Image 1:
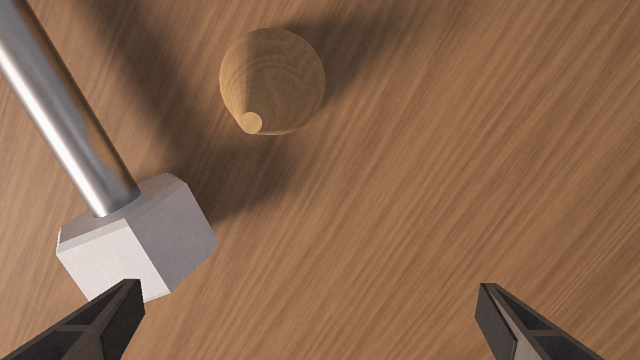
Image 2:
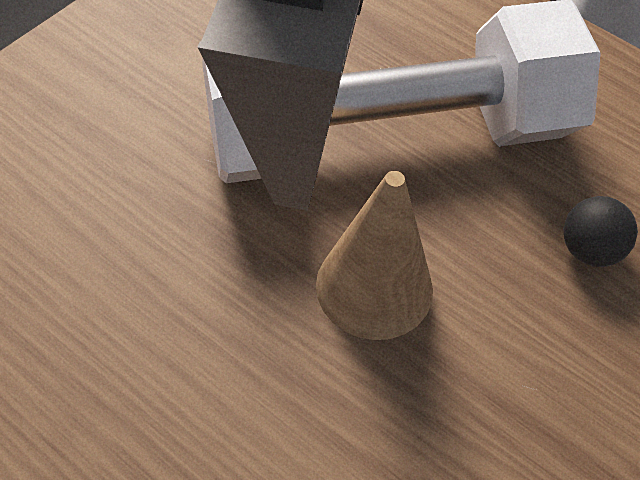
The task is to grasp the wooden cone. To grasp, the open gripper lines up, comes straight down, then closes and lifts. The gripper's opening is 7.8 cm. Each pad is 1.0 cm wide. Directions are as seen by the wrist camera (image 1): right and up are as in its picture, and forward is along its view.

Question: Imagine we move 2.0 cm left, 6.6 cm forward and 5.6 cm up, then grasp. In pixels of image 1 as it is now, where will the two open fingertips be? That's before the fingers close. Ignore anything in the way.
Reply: (159, 102) and (365, 106)

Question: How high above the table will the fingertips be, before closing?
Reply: 5.9 cm

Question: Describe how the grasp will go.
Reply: It's held firmly, and lifts cleanly.

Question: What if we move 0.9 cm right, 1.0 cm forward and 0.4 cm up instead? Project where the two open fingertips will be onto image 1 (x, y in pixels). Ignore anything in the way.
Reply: (192, 271) and (497, 275)

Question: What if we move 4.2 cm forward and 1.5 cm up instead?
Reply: (193, 215) and (432, 218)

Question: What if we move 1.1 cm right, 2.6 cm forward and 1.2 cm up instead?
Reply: (217, 232) and (484, 236)

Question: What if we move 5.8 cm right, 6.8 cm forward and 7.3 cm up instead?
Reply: (364, 59) and (567, 63)

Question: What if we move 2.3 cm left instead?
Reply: (44, 296) and (379, 300)

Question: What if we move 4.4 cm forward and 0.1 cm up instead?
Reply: (195, 258) and (431, 261)
